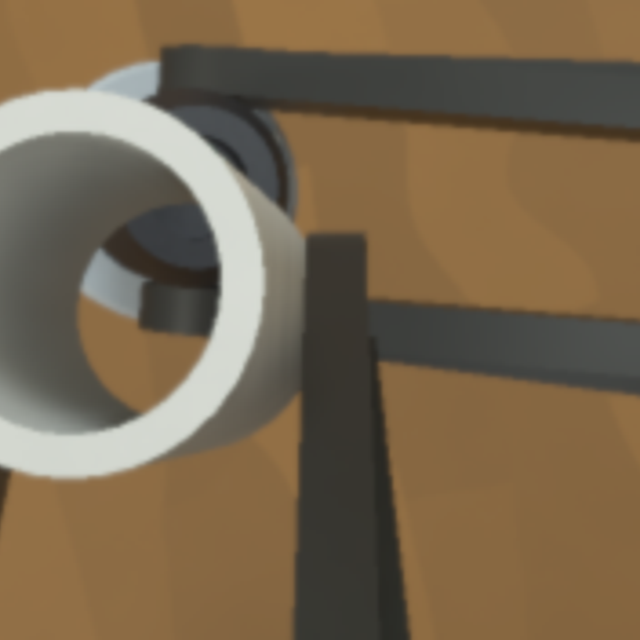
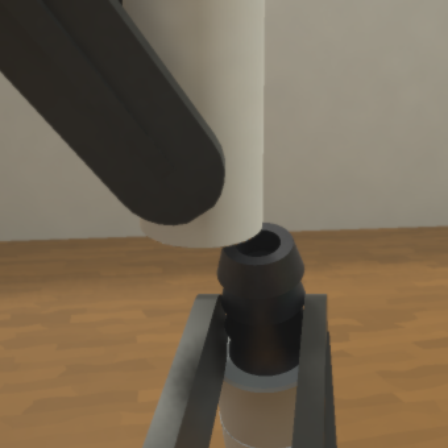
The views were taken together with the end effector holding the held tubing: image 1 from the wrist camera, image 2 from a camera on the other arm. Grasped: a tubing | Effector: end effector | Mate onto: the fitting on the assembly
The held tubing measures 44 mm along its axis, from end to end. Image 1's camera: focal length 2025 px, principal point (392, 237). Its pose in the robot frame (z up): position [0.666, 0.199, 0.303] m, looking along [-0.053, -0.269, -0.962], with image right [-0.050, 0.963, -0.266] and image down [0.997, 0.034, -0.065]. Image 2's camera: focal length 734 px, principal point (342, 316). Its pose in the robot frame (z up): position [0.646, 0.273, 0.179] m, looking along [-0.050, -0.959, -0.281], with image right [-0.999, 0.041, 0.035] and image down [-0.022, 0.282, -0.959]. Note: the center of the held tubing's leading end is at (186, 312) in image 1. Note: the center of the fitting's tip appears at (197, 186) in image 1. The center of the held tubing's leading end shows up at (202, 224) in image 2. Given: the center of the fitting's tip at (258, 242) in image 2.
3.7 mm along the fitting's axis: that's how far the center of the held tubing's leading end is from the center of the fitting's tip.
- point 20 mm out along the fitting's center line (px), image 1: (225, 181)
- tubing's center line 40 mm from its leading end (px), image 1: (85, 286)
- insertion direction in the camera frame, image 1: [-0.19, -0.01, 0.98]
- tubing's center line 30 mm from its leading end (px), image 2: (196, 47)
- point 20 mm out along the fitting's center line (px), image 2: (248, 144)
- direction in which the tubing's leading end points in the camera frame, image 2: [-0.06, 0.87, 0.49]
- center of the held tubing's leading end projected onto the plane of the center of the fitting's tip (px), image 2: (204, 241)
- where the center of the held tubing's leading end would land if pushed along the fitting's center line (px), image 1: (181, 310)
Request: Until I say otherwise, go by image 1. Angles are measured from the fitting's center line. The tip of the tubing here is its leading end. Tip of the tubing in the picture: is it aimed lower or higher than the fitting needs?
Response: lower
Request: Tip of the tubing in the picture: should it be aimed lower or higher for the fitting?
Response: higher
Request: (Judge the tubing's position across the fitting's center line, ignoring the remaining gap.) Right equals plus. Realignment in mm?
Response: 1.3 mm
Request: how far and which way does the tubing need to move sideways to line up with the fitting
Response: 1.3 mm right
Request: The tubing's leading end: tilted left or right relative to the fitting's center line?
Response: right
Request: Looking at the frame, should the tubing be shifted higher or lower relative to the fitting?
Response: Higher
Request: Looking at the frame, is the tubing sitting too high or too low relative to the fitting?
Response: Too low
